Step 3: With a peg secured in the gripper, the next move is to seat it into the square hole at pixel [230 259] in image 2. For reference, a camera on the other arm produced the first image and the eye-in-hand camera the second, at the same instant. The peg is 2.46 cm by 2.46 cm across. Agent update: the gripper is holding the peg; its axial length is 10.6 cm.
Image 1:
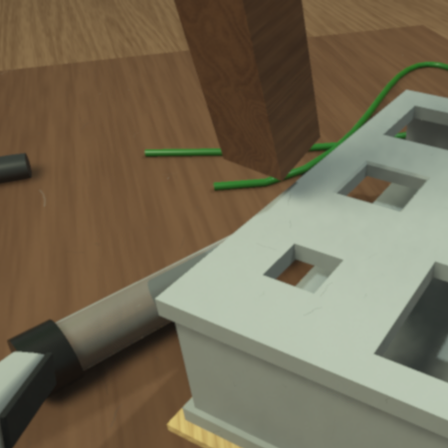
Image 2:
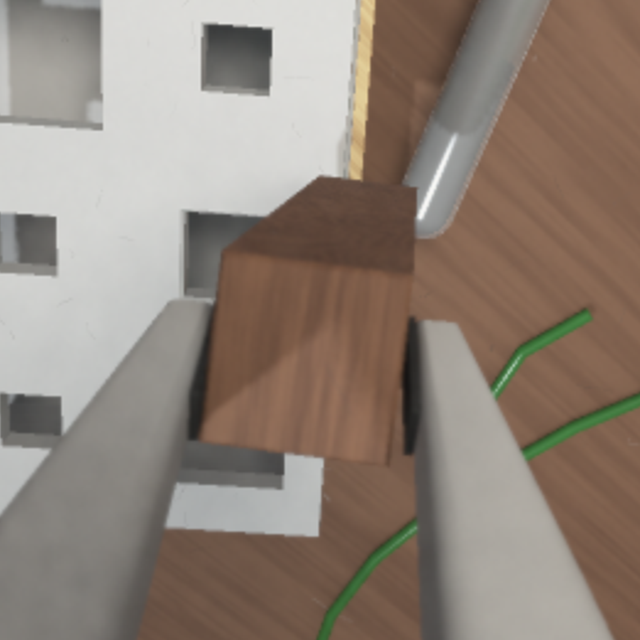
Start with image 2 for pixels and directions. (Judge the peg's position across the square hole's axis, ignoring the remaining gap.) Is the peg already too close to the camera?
Yes
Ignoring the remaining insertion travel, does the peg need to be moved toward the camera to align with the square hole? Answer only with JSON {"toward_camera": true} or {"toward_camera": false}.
{"toward_camera": false}
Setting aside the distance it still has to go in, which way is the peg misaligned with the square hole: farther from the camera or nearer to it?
Nearer
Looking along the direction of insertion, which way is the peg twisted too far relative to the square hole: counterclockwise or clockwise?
clockwise
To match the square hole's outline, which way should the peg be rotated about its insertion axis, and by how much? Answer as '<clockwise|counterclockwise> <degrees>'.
counterclockwise 2
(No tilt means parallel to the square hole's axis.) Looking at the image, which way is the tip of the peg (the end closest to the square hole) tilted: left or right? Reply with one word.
right
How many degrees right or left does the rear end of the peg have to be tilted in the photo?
6° right.
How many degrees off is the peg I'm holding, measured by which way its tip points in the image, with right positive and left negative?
6°
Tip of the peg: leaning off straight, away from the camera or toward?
Away
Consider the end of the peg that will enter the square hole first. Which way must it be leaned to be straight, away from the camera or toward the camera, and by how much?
Toward the camera, 14°
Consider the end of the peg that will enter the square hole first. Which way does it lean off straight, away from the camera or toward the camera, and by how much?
Away from the camera, 14°
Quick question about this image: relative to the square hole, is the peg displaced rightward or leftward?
It's displaced rightward.
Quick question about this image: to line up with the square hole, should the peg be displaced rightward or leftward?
It should be displaced leftward.
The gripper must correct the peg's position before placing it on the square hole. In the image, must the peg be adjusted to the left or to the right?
To the left
